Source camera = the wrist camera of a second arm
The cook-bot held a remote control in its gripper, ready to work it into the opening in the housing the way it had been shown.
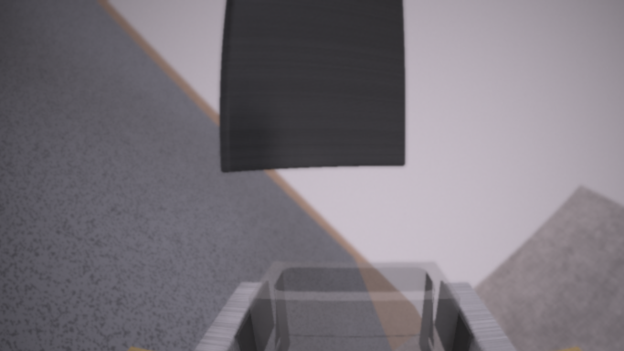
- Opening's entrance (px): (354, 278)
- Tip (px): (313, 166)
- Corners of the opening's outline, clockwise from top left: (284, 267), (424, 267), (437, 290), (271, 290)
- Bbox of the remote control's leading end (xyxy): [220, 163, 409, 173]
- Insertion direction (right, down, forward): [0.00, 0.97, 0.25]
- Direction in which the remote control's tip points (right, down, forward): [0.00, 0.97, 0.25]
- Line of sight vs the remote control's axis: 88°
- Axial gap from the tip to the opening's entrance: 35 mm
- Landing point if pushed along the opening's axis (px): (317, 293)
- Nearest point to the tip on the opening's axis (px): (354, 164)
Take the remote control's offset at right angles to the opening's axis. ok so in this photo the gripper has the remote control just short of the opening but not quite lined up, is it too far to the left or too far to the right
too far to the left
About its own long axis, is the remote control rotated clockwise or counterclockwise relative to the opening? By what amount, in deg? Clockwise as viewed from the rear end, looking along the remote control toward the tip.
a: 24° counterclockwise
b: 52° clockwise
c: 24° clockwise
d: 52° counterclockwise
a
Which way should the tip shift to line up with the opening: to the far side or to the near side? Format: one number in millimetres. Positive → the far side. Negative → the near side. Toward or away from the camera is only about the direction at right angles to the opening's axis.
10
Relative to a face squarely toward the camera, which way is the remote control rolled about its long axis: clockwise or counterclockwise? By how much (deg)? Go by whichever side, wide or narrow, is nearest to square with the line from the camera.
Counterclockwise, 16°
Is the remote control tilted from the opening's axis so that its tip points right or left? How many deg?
0°
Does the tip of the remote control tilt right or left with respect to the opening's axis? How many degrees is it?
0°
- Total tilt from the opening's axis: 0°
